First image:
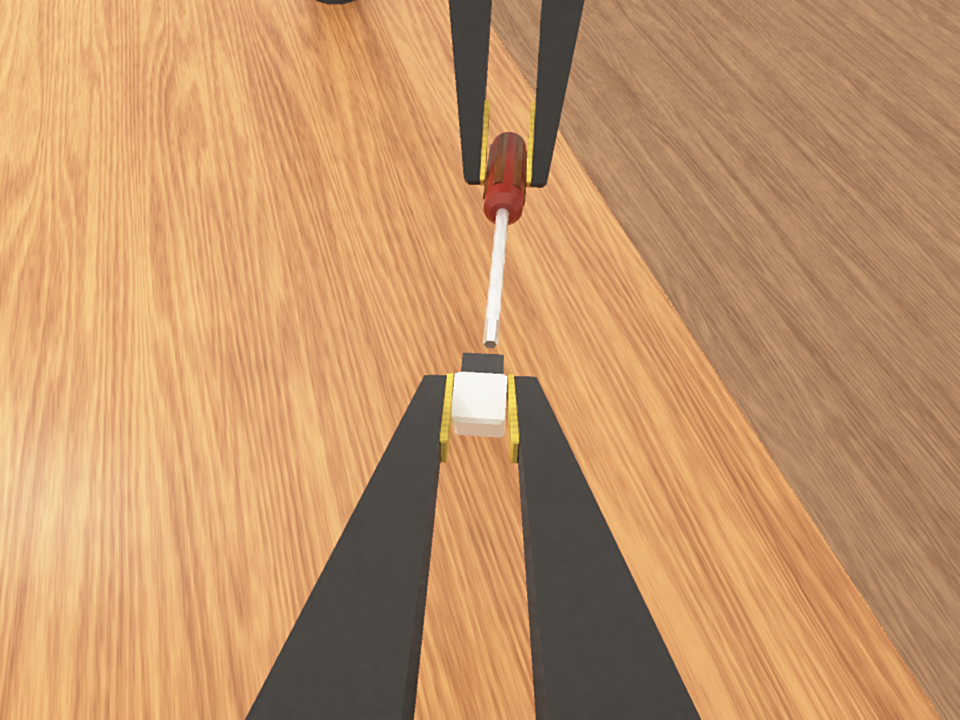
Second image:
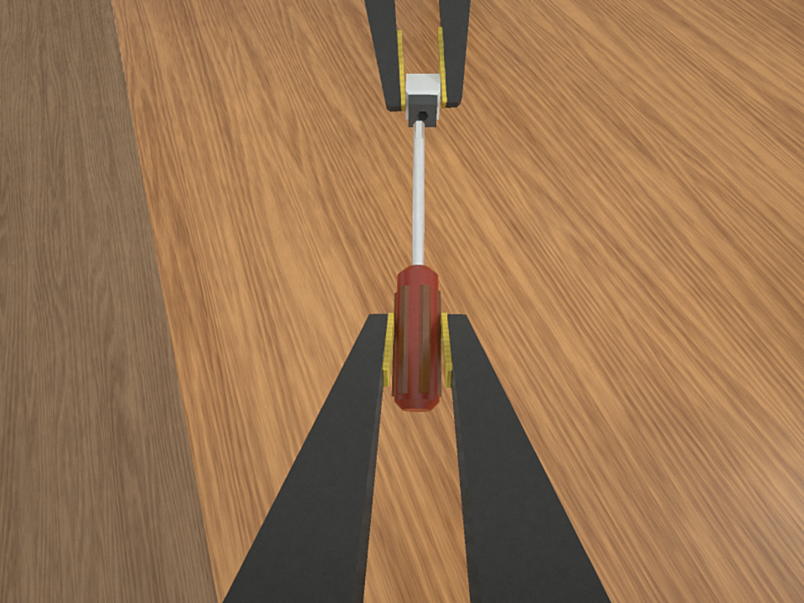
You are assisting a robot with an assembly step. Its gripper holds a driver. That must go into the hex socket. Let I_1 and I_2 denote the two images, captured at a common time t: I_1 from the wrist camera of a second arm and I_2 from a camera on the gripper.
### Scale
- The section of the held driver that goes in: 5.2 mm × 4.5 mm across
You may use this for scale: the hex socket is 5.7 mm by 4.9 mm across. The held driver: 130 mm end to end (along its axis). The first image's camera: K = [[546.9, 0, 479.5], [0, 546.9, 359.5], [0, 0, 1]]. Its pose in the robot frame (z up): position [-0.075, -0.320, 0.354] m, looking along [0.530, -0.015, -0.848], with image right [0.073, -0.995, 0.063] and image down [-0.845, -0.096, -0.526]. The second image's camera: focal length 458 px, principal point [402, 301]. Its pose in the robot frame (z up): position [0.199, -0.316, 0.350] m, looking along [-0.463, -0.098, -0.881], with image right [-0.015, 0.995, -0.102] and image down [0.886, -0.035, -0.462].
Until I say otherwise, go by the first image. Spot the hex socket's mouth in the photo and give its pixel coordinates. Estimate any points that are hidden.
[484, 361]
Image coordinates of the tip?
[490, 344]
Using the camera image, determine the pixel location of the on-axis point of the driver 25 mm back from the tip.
[495, 293]
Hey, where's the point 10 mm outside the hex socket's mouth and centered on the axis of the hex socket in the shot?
[486, 334]
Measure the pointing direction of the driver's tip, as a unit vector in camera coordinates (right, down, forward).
[-0.08, 0.77, -0.64]
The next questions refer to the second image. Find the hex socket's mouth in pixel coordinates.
[422, 116]
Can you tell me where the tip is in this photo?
[419, 123]
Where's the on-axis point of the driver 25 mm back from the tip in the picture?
[418, 169]
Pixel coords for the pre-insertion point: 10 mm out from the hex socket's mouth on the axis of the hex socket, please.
[422, 129]
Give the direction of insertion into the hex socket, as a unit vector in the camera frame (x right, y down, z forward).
[0.03, -0.82, 0.56]
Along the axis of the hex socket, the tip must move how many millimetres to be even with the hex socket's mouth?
6 mm
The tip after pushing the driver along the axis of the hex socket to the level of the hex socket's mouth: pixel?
[419, 115]
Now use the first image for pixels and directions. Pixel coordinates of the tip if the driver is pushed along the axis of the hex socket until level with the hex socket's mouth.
[488, 361]
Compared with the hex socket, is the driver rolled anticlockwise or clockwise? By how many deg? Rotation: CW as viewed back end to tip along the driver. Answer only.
3 degrees anticlockwise
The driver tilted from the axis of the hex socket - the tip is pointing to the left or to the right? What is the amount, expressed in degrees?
1 degree left
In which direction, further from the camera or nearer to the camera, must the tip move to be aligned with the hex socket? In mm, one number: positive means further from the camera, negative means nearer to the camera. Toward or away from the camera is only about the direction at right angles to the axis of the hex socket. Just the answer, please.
0
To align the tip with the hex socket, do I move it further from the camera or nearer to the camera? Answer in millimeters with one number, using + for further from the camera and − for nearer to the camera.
0
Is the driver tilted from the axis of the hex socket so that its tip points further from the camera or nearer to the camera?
nearer
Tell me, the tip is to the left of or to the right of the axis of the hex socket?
right
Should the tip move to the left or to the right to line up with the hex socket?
left
